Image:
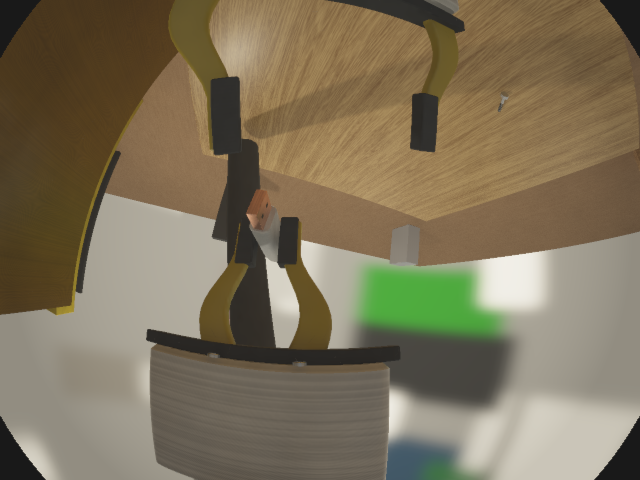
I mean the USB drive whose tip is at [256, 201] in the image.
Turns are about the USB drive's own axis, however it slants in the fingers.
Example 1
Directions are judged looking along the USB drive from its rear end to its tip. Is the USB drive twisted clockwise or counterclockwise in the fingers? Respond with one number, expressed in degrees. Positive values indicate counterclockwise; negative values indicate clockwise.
12
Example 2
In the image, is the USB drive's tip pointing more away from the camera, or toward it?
toward
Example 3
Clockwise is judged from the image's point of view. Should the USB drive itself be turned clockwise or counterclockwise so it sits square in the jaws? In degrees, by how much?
counterclockwise, 12 degrees
